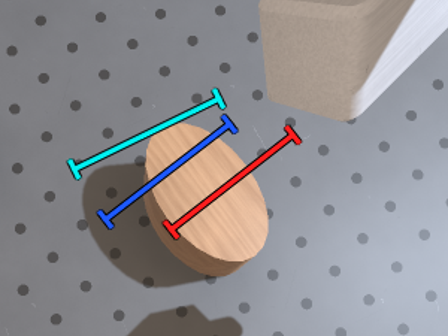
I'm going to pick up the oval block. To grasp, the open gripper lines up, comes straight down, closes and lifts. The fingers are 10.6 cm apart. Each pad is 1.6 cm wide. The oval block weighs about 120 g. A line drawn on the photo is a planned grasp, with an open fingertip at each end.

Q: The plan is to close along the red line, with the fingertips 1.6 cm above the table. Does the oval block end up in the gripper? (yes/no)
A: no
